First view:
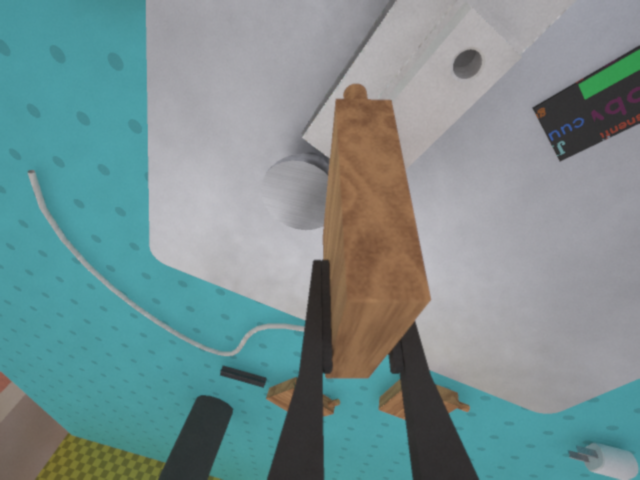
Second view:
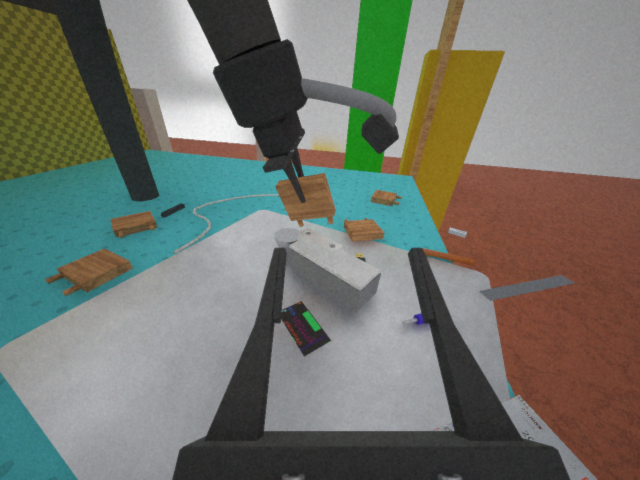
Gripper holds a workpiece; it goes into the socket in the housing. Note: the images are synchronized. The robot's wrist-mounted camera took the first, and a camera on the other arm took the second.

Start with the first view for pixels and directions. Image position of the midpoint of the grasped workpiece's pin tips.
(346, 150)
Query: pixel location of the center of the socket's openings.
(414, 121)
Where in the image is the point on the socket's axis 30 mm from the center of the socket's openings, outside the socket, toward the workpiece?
(414, 164)
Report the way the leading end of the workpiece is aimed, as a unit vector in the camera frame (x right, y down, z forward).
[0.00, -0.85, 0.53]
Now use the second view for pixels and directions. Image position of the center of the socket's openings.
(319, 239)
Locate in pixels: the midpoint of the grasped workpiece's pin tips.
(316, 224)
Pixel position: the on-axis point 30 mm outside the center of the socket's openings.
(320, 217)
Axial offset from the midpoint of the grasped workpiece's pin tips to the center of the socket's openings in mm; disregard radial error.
9.1 mm
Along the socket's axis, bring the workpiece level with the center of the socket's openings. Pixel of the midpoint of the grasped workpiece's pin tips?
(316, 230)
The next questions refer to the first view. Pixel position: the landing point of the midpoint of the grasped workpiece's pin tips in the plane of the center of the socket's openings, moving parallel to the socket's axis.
(350, 139)
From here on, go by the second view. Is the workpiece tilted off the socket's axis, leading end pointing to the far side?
yes
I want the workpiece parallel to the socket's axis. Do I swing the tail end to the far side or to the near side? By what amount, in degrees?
far side, 10°
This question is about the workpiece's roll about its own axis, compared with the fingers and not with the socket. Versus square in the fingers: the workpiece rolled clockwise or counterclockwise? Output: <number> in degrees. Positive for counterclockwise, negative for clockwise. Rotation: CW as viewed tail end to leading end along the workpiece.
-2
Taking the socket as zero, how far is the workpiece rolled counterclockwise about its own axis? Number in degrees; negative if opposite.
30
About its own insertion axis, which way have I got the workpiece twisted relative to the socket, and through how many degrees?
Counterclockwise, through 30 degrees.
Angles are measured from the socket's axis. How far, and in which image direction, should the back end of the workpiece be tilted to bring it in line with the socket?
18° to the right
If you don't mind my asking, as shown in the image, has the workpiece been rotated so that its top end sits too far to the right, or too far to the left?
Its top end sits 18° too far to the left.
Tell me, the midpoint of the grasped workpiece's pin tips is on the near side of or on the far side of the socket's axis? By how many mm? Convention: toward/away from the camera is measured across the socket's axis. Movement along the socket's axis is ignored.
far side, 21.5 mm
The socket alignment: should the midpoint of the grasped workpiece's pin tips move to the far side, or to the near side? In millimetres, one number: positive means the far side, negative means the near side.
-21.5
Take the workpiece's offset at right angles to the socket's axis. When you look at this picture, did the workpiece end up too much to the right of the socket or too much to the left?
left
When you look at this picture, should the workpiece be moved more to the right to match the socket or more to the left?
right
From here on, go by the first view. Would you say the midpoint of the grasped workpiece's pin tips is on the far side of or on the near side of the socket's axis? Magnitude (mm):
far side, 9.0 mm
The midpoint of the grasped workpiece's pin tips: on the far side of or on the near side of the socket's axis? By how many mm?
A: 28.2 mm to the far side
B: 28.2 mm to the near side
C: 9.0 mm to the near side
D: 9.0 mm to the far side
D
